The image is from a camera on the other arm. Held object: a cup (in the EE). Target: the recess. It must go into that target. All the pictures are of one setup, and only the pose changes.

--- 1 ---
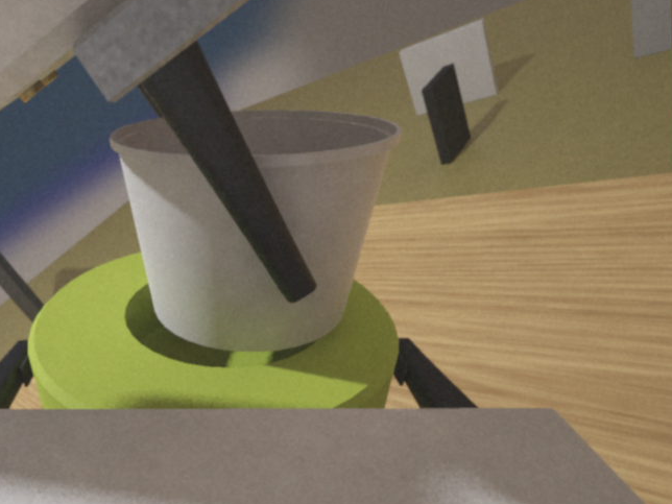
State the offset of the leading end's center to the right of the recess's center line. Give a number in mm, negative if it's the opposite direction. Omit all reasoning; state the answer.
6.5
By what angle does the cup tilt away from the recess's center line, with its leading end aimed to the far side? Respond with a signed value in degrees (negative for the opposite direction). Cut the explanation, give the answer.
-1
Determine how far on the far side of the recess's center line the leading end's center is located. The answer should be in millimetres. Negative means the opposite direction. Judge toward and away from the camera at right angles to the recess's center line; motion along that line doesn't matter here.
1.1
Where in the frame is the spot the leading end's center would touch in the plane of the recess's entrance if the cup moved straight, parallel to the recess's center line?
[247, 305]

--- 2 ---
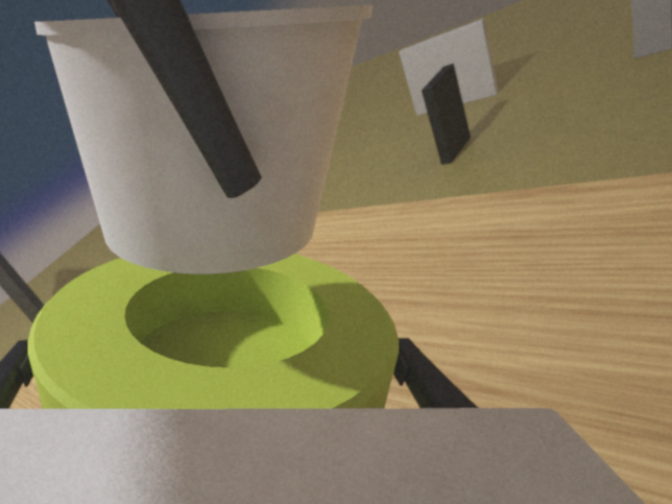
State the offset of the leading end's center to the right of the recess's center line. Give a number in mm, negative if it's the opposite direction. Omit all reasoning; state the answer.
-4.7
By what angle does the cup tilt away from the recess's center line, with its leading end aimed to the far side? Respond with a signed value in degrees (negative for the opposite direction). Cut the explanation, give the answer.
2
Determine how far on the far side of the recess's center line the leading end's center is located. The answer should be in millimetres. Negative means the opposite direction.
-1.0
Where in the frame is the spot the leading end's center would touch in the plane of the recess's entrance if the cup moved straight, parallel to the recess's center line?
[209, 308]

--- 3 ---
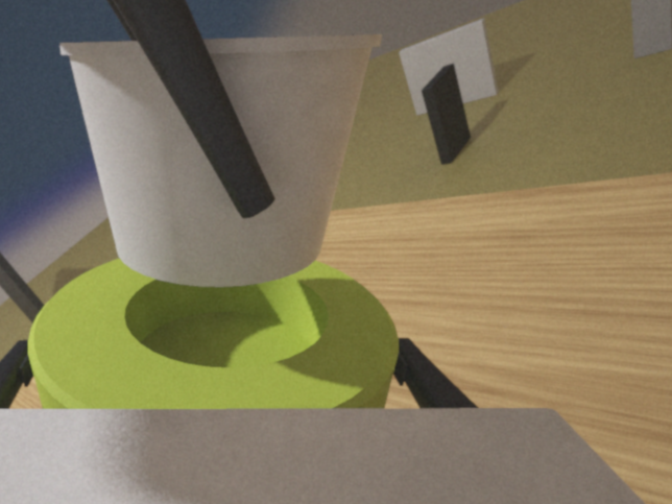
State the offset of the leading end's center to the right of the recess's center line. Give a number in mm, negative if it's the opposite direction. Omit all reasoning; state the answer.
-2.1
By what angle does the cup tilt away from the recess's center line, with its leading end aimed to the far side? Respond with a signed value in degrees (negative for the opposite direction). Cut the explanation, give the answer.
0
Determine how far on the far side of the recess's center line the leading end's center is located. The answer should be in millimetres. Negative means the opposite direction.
-0.2
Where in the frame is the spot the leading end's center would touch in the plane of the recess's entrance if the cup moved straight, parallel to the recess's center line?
[217, 307]

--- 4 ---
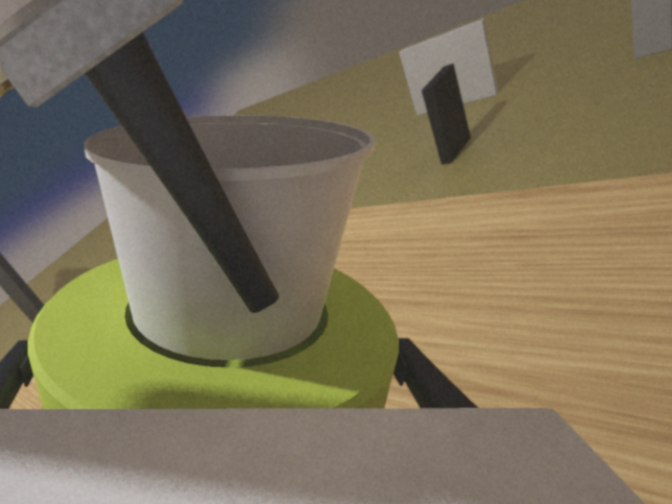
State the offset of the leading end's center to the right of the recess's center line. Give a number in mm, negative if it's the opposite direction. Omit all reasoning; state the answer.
0.0
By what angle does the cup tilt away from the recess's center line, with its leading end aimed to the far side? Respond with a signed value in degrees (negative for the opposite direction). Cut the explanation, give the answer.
0
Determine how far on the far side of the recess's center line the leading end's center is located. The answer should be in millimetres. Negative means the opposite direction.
0.0
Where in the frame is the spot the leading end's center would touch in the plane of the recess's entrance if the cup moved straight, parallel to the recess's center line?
[225, 307]

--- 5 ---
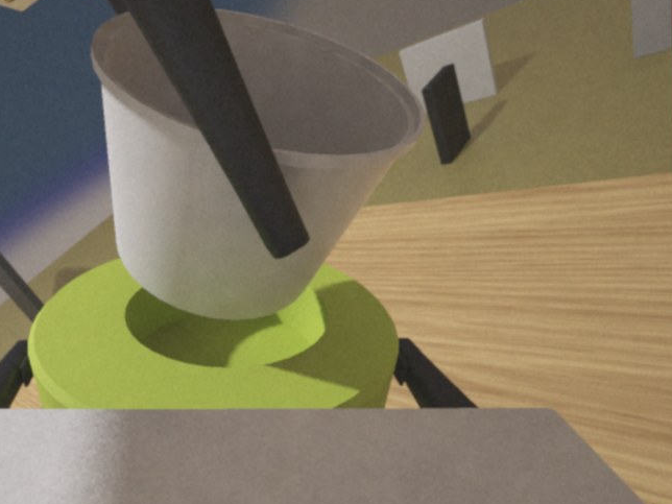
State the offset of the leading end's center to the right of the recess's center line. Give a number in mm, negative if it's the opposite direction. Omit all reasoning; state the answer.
-2.7
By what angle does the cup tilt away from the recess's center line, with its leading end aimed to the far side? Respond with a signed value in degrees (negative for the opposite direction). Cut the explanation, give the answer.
17
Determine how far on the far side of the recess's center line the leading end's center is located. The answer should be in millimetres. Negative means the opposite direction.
2.0
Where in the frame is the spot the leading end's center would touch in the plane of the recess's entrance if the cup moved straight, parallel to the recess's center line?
[216, 303]
